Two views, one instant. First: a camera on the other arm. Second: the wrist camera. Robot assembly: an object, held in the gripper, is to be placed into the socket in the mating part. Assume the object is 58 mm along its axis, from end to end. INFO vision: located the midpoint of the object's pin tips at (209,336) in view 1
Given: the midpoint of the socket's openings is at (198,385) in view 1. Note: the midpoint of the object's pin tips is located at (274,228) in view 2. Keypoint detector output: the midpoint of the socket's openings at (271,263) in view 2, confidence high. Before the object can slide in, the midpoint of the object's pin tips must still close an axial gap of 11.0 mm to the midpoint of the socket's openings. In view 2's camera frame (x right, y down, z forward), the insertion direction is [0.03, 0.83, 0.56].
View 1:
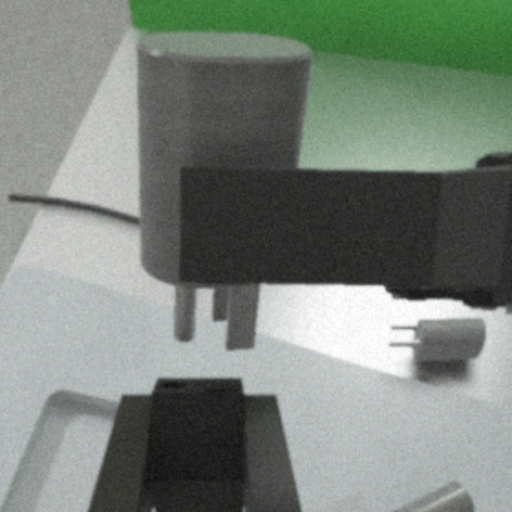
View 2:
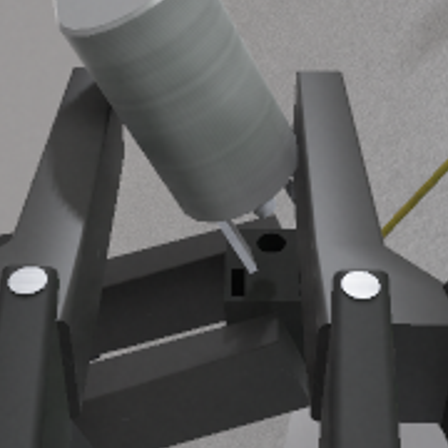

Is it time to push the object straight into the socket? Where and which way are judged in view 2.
No. Tilt the object's rear end 23° to the right and 3° further from the camera, pivoting on its tip. Turn it 15° clockwise, as seen from its rear end. Move the object 1 mm to the left and 3 mm further from the camera. Then push it straight in.
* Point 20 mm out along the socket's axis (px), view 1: (198,295)
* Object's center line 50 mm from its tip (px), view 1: (223,92)
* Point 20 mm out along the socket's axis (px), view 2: (270,180)
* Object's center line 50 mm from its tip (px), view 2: (143,13)
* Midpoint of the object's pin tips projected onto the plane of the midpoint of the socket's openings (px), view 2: (275,272)
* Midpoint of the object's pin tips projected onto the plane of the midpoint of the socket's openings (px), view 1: (210,384)
